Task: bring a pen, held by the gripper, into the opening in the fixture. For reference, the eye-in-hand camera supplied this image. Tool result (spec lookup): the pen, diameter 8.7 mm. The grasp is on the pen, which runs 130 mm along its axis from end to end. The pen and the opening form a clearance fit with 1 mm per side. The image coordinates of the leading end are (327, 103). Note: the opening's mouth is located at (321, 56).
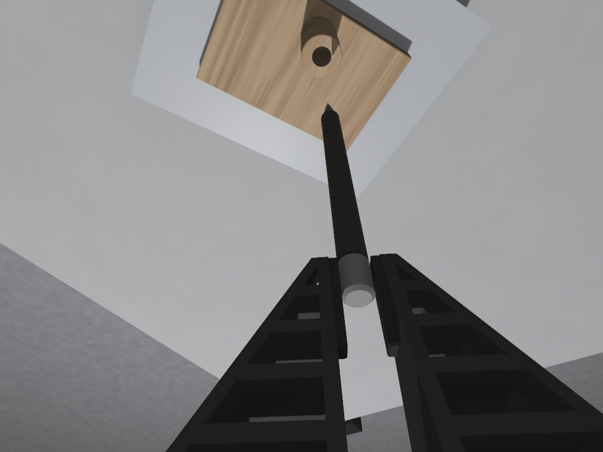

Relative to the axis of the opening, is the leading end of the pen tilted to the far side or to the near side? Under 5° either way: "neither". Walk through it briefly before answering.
If it were straight, the pen would be seen about 23° from end-on
It's seen about 21° from end-on
Its back end leans 23 - 21 = 2° to the near side, so its leading end points to the far side
Answer: neither
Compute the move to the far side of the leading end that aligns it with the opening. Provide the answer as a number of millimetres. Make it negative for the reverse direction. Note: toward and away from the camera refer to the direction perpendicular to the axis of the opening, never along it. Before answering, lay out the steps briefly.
Leading end at (327, 103), opening at (321, 56)
Gap along the axis ≈ 27.7 mm
Pushed straight in, it lands at (324, 84)
Its miss has a component of 27.7 px to the far side
Scale that way ≈ 1.82 px/mm
Offset = 27.7 / 1.82 = 15.2 mm
Answer: -15.2
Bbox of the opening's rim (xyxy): [312, 46, 331, 66]
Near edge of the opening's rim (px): (320, 46)
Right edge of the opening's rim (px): (331, 54)
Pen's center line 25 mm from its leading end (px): (330, 123)
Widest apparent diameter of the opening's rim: 20 px
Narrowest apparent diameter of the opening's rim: 19 px
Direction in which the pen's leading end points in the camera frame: [0.00, -0.63, 0.78]
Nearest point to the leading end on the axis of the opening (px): (324, 74)
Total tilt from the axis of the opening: 2°
